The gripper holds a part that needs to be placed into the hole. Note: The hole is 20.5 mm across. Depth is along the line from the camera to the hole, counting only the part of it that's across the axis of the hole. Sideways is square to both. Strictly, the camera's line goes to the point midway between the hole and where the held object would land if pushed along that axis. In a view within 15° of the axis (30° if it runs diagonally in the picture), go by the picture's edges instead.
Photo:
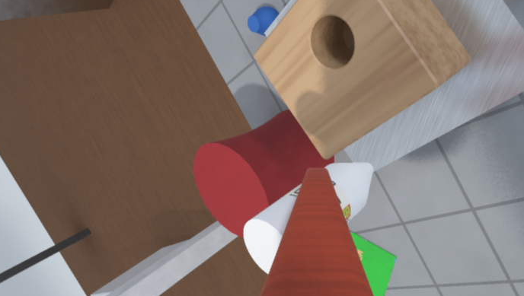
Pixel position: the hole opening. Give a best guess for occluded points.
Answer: [330, 43]
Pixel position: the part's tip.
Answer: [367, 168]
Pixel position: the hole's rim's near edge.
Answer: [349, 28]
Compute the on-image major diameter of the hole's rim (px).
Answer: 54 px
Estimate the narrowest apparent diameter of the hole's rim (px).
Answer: 43 px
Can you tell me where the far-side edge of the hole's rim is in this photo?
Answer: [314, 56]
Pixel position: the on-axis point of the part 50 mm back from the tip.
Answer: [284, 236]
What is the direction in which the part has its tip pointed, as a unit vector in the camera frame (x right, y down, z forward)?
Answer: [0.60, -0.37, 0.71]
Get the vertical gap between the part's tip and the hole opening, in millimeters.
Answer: 9.7 mm
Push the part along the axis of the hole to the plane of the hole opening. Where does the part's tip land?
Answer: [378, 158]
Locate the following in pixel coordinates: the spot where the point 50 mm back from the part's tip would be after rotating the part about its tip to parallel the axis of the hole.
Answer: [287, 238]
